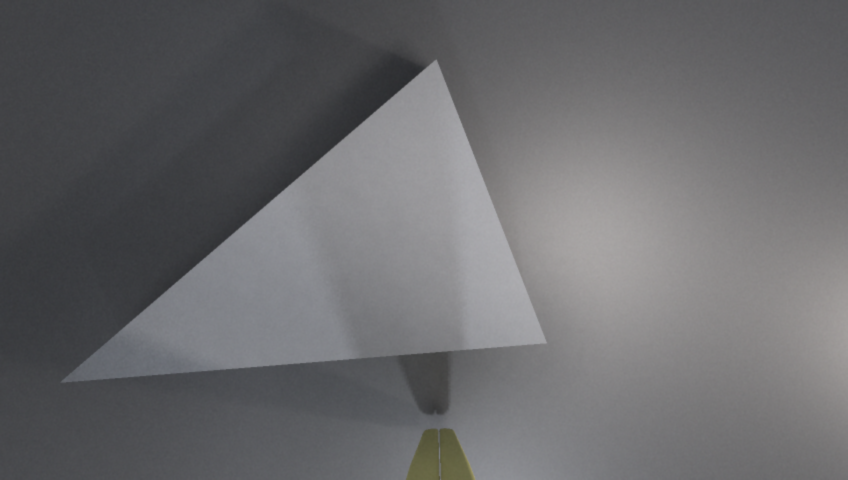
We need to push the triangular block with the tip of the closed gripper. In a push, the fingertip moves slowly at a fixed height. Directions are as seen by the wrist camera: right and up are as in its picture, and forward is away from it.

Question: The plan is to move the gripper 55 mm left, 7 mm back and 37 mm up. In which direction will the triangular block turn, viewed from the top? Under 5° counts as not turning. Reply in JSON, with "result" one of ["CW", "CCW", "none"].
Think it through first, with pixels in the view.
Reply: The push goes from [439, 437] to [195, 282].
In the view, it goes mostly left.
The center of mass is at [351, 255]. Projected to the push's height, it's at [355, 248].
The push's line passes below the center of mass.
Pushing left, below the center of mass, turns it clockwise.
Answer: {"result": "CW"}
